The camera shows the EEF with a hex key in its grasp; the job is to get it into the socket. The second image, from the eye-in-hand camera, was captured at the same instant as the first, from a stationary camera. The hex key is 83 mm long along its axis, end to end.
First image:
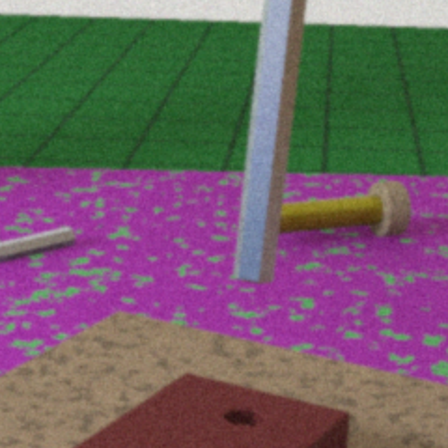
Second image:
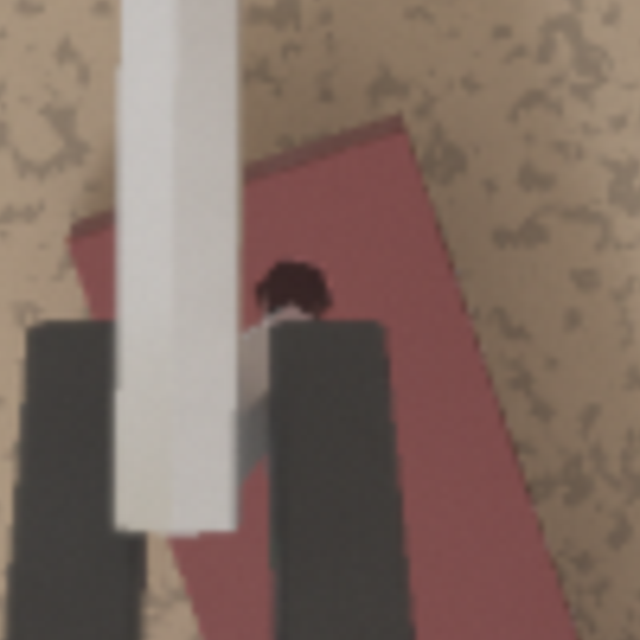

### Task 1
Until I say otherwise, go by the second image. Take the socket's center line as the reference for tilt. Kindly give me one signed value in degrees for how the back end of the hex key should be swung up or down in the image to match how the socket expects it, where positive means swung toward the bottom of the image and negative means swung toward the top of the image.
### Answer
+10°

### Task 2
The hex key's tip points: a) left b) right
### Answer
b

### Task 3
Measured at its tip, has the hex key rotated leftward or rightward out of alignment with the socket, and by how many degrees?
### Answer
Rightward, 4°

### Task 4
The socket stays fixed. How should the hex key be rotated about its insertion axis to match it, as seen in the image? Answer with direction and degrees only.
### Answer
counterclockwise 18 degrees

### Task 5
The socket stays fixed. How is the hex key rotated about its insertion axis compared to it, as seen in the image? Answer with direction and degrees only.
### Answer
clockwise 18 degrees

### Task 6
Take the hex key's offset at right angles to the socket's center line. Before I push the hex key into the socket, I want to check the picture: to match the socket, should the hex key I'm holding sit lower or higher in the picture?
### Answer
lower

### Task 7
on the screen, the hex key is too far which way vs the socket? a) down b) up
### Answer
b
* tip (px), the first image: [252, 280]
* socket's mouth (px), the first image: [244, 416]
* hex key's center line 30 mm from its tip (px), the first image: [276, 79]
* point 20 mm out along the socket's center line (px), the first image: [248, 298]
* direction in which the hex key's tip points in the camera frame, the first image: [-0.10, 0.96, 0.27]
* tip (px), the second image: [290, 346]
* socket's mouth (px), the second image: [293, 295]
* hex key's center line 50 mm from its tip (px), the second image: [234, 401]
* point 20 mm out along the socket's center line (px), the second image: [293, 351]
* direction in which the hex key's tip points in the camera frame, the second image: [0.11, 0.13, 0.99]
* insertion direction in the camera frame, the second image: [0.04, -0.04, 1.00]
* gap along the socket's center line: 23 mm
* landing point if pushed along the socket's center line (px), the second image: [290, 284]
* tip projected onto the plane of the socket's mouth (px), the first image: [247, 414]

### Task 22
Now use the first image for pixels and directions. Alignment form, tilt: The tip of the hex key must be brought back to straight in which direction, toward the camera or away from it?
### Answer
The tip must be brought back 10° away from the camera.
